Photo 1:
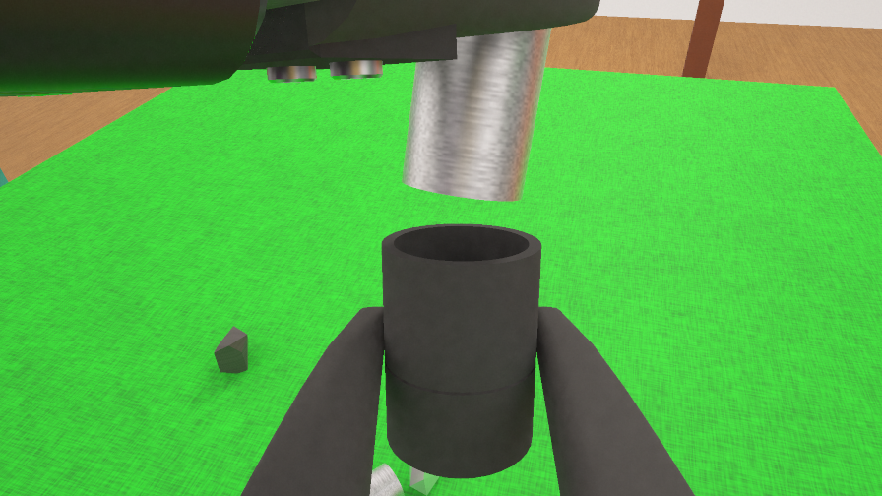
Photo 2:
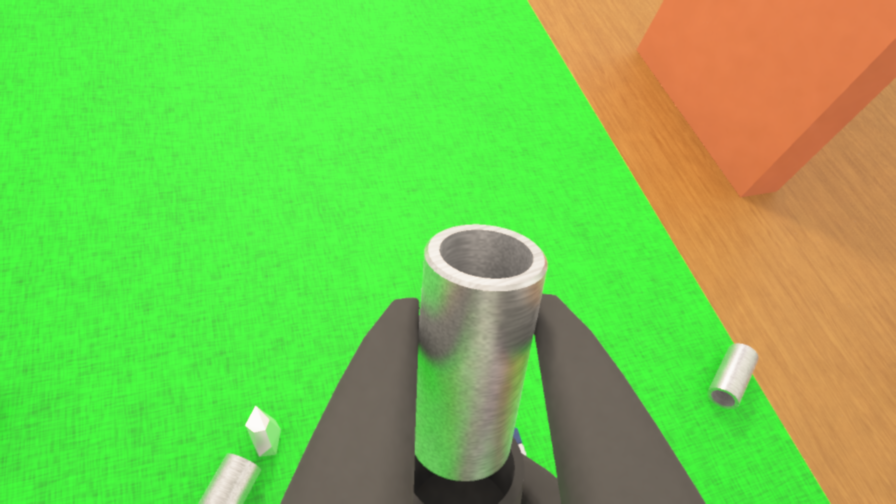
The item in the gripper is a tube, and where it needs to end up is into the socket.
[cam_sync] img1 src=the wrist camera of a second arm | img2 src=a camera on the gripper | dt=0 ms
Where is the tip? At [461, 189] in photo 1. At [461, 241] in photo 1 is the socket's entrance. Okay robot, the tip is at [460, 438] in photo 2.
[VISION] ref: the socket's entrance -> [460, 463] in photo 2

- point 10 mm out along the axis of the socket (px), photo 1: [461, 199]
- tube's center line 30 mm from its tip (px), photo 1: [481, 52]
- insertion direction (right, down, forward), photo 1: [0.00, 0.96, 0.27]
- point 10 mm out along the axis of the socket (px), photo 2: [460, 443]
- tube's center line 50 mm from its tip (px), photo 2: [481, 290]
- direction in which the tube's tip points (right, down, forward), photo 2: [-0.08, 0.86, 0.51]
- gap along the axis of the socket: 12.5 mm
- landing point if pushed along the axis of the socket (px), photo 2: [460, 463]
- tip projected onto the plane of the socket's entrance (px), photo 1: [461, 241]

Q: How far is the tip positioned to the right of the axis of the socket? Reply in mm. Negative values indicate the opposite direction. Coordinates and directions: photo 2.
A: 0.0

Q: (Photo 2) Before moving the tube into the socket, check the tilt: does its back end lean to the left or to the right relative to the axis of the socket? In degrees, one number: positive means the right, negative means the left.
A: 4.8

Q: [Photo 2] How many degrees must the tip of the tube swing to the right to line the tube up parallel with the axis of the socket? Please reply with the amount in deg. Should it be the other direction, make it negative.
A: 4.8

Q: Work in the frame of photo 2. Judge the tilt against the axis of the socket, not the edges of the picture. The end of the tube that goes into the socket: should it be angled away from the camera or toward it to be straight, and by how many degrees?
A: Away from the camera, 6.7°
